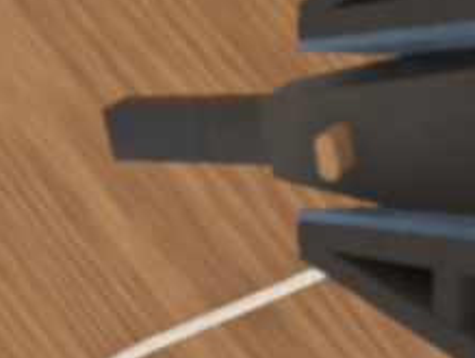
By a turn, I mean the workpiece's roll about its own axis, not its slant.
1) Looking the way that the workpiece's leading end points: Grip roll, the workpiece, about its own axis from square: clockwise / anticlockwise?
anticlockwise
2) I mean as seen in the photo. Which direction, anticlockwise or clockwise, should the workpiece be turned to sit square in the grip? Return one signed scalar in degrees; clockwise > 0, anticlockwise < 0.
20
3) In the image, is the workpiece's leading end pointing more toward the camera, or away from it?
away
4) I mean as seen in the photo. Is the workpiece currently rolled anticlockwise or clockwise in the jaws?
anticlockwise
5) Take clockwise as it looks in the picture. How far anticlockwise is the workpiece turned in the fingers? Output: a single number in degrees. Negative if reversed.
20
